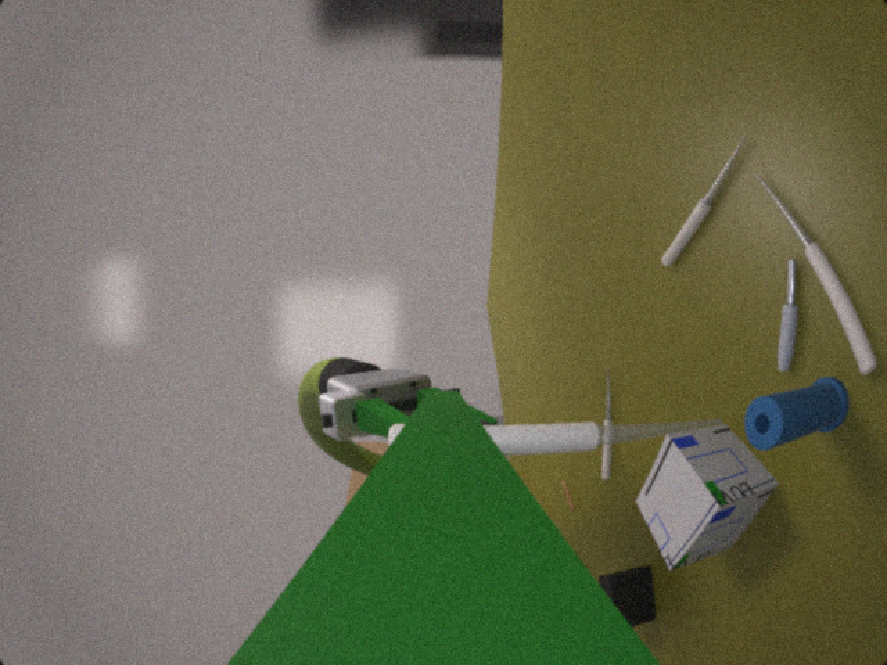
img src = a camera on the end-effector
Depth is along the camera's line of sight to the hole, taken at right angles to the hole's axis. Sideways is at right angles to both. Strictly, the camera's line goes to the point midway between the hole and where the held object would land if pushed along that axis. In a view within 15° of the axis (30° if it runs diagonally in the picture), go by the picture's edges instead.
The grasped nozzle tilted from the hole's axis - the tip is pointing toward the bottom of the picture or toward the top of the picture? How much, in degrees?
down, 1°
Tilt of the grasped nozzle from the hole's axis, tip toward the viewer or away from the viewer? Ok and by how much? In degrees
toward, 2°
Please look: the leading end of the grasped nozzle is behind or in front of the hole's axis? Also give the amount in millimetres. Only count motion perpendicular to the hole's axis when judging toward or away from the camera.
behind, 10.5 mm
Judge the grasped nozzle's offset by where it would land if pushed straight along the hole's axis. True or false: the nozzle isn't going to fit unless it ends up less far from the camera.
True
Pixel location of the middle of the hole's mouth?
(762,423)
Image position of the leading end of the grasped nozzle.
(721,420)
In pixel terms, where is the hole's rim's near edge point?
(769,422)
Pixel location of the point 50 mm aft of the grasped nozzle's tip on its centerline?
(573,437)
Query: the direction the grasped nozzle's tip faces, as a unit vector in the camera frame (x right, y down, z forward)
[1.00, 0.00, -0.04]
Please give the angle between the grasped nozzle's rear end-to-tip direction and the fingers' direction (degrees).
92°
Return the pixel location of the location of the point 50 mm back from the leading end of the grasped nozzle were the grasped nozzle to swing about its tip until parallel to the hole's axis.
(576,440)
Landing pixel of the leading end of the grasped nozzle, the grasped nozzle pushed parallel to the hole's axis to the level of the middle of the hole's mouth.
(736,417)
